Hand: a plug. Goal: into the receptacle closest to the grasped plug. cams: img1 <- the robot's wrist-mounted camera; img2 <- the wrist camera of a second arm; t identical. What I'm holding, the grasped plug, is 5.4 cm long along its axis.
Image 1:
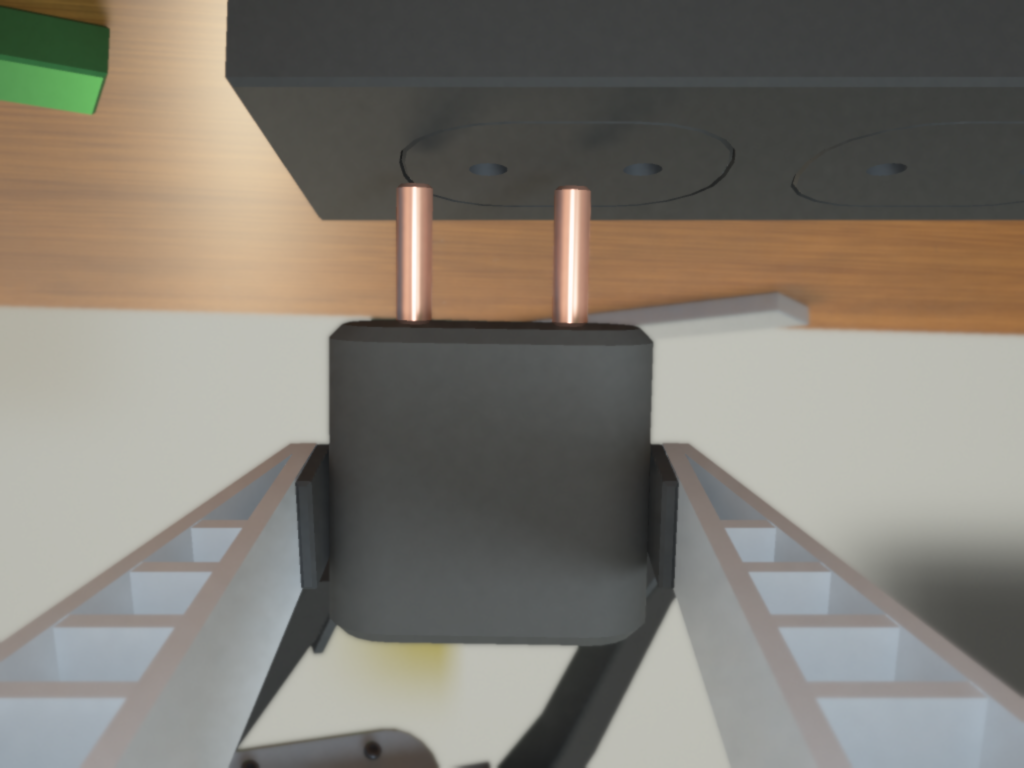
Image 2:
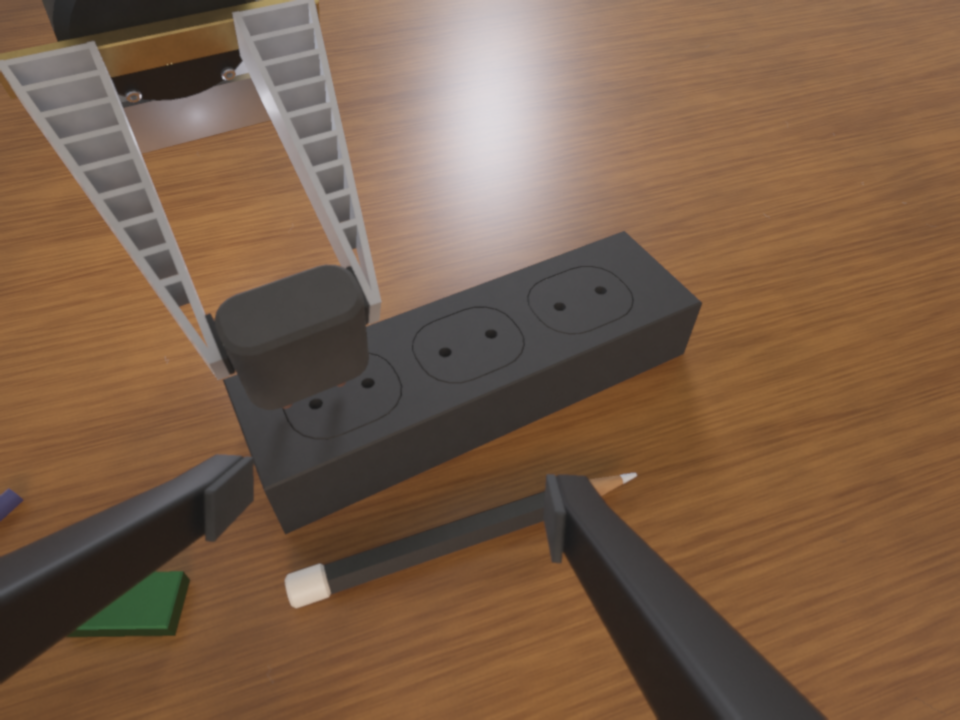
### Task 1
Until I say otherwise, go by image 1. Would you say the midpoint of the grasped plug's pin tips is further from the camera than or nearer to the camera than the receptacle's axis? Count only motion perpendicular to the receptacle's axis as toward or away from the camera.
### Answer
Nearer
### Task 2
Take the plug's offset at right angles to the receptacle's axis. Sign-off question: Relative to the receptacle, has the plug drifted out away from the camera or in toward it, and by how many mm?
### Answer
In toward the camera, 2.9 mm
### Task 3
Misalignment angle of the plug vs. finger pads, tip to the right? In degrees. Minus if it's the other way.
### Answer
1
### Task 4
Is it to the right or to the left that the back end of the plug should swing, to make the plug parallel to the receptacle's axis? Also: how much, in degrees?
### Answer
1° right
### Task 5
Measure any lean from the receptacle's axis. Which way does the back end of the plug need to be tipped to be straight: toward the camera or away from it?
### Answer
The back end needs to be tipped toward the camera.
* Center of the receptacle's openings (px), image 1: (565, 169)
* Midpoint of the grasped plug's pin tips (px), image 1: (493, 185)
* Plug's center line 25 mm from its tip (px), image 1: (490, 391)
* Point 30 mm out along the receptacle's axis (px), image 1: (567, 412)
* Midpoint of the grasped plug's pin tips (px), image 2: (313, 392)
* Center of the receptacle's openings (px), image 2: (342, 393)
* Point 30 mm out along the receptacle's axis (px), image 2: (327, 333)
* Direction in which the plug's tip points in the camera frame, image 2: [-0.09, 0.47, 0.88]
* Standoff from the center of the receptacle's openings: 2.9 mm
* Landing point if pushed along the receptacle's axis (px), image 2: (315, 397)
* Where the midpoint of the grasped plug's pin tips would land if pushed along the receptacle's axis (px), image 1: (493, 162)
